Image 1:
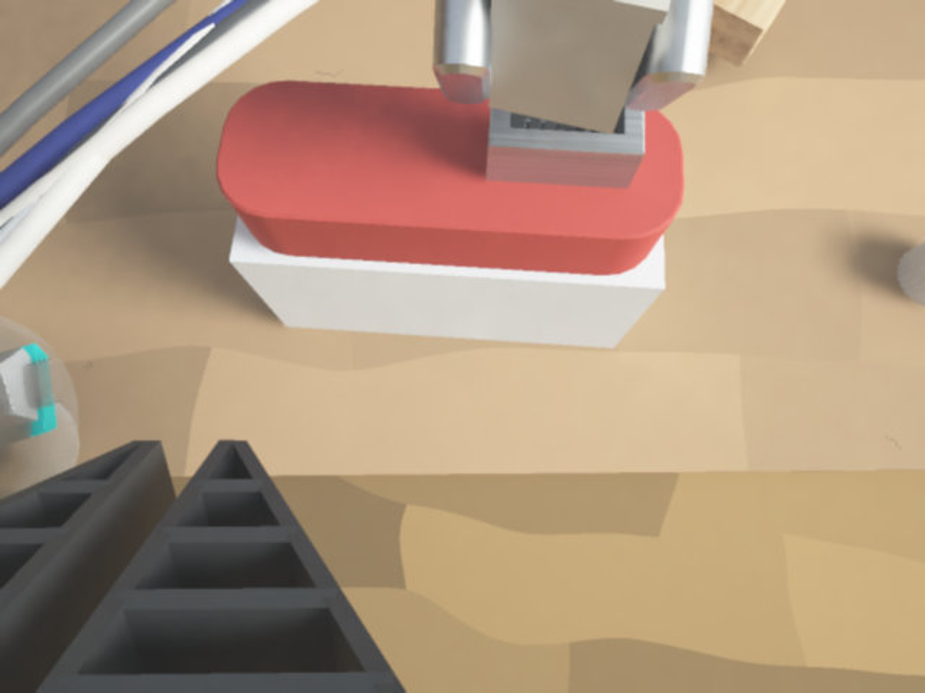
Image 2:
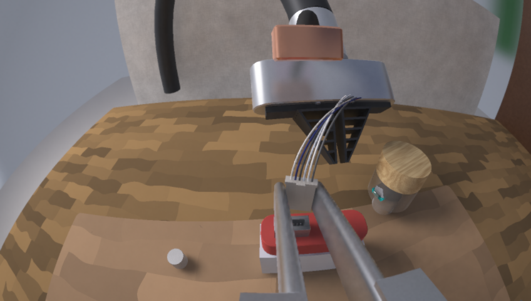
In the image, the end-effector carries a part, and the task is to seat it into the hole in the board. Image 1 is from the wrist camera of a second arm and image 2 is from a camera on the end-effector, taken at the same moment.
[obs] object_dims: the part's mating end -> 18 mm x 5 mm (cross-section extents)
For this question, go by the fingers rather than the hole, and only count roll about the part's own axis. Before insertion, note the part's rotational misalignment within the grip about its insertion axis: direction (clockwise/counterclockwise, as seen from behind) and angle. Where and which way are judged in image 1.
Clockwise, 11°

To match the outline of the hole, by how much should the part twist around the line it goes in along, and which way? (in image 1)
Anticlockwise, 11°.

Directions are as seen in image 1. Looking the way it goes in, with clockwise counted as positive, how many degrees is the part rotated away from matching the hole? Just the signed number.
+11

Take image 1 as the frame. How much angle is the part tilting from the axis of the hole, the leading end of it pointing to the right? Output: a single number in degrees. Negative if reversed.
1

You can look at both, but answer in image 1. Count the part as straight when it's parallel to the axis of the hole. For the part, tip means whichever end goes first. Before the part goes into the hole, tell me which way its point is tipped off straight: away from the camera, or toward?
Away

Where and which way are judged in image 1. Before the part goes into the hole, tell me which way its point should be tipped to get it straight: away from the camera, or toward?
Toward

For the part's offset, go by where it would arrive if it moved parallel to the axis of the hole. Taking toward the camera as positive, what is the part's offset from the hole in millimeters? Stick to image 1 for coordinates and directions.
6.5 mm
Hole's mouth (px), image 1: (567, 116)
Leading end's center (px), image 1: (553, 106)
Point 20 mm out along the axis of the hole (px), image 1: (592, 22)
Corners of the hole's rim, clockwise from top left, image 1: (511, 99), (624, 105), (624, 134), (509, 127)
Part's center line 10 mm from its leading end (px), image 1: (562, 62)
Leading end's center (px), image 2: (297, 207)
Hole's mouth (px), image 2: (292, 222)
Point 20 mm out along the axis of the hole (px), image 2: (294, 206)
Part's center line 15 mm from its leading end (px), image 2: (299, 192)
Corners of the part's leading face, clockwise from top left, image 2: (284, 203), (310, 206), (310, 211), (283, 208)
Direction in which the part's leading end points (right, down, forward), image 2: [0.00, 0.83, 0.55]
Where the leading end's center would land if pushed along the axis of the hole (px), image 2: (296, 215)
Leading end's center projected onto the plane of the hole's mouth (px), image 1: (544, 147)
